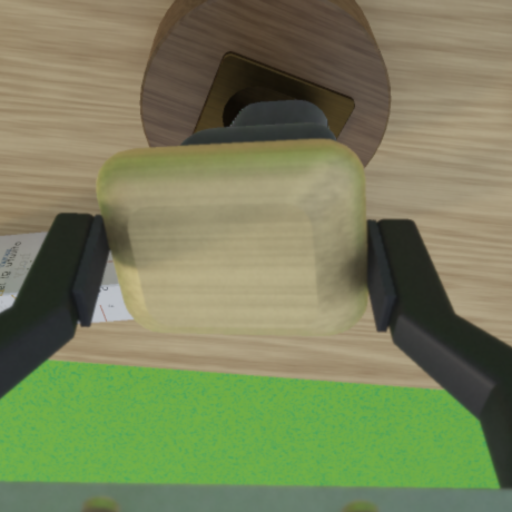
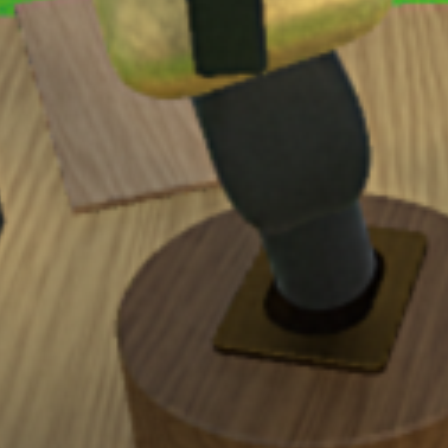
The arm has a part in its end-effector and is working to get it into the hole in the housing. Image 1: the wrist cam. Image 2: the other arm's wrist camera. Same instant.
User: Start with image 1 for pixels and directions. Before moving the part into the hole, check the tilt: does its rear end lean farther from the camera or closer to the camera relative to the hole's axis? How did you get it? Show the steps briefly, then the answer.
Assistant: Leading end at (280, 130)
50 mm back along its center line: (254, 193)
If it were straight, that would be at (289, 225)
The difference has a component of 30.4 px closer to the camera
At about 3.04 px/mm, that's 30.4 / 3.04 = 10.0 mm
Its rear end leans asin(10.0 / 50) = 12° that way, so its leading end points farther from the camera
So: closer
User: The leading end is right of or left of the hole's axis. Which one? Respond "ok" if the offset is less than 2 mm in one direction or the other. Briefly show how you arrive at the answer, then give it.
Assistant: Leading end at (280, 130), hole at (271, 123)
Gap along the axis ≈ 5.9 mm
Pushed straight in, it lands at (280, 121)
Its miss has a component of 8.4 px right
Scale that way ≈ 2.99 px/mm
Offset = 8.4 / 2.99 = 2.8 mm
So: right
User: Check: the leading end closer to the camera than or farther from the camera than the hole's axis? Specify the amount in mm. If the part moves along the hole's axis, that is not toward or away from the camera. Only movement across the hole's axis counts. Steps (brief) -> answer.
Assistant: Image 1: leading end at (280, 130), hole at (271, 123)
Image 2: leading end at (319, 254), hole at (325, 284)
Let g be the gap along the axis, d the offset away from image 1's camera, and s the offset to the right in image 1
s ≈ 2.8 mm
In image 1 it looks 2.4 mm out along the axis: 0.49 g + 0.87 d - 0.01 s = 2.4
In image 2 it looks 6.3 mm out along the axis: 0.8 g + 0.11 d + 0.59 s = 6.3
Solving: g = 5.9 mm, d = -0.5 mm
So: closer, 0.5 mm
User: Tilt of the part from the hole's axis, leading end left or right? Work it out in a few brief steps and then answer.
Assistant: Leading end at (280, 130)
50 mm back along its center line: (254, 193)
If it were straight, that would be at (289, 225)
The difference has a component of 31.6 px left
At about 3.81 px/mm, that's 31.6 / 3.81 = 8.3 mm
Its rear end leans asin(8.3 / 50) = 10° that way, so its leading end points right
So: right
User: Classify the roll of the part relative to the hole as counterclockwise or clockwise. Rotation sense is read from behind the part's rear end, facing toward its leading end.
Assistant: counterclockwise
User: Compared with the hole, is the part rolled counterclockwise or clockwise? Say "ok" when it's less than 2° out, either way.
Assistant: counterclockwise
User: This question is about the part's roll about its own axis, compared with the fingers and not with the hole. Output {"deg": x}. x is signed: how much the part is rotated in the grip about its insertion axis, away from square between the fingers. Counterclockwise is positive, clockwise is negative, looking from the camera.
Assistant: {"deg": 8}
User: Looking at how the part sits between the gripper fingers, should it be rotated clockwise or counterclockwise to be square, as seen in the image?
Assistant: Clockwise
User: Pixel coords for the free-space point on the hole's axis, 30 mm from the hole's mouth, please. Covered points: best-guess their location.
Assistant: (275, 173)
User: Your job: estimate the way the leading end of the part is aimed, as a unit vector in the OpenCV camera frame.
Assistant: [0.19, -0.50, 0.85]
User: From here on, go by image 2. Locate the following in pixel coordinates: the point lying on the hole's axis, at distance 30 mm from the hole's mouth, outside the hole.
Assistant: (319, 161)
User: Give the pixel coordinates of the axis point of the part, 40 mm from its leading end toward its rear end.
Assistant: (274, 111)
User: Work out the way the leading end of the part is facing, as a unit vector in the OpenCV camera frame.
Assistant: [0.16, 0.67, 0.72]
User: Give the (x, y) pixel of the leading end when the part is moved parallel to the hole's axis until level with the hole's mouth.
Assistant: (320, 277)
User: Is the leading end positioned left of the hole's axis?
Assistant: yes
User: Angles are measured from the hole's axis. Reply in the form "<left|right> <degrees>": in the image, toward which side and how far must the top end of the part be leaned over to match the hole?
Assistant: right 10
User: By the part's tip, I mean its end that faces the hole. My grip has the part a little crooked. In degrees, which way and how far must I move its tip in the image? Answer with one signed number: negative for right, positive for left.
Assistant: 10°
